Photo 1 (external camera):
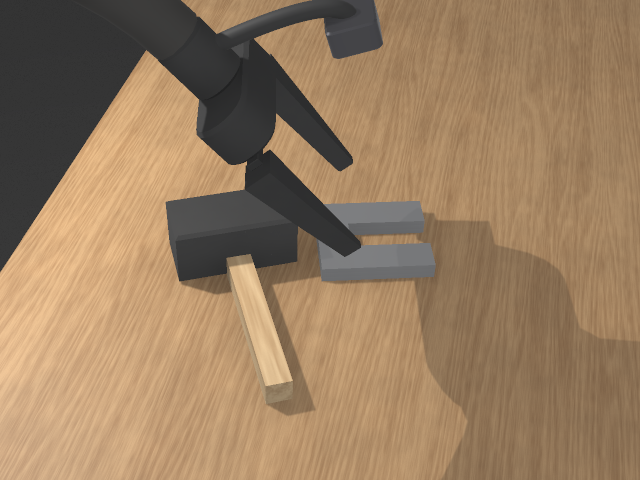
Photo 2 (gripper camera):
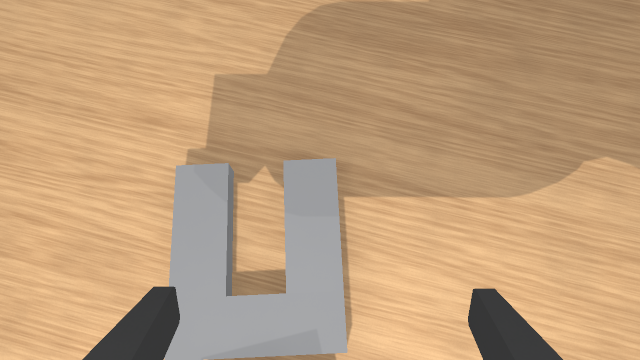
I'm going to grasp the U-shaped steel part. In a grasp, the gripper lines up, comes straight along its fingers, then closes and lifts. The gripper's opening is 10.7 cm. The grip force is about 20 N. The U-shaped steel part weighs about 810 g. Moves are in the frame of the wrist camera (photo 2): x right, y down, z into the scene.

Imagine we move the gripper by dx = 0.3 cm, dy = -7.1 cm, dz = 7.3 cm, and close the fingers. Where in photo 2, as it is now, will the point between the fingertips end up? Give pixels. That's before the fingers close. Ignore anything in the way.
[328, 132]

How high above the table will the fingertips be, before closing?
2.9 cm

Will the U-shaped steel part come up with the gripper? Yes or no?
No

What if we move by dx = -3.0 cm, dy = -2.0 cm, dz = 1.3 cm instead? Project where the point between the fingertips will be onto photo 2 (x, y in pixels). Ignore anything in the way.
[247, 244]
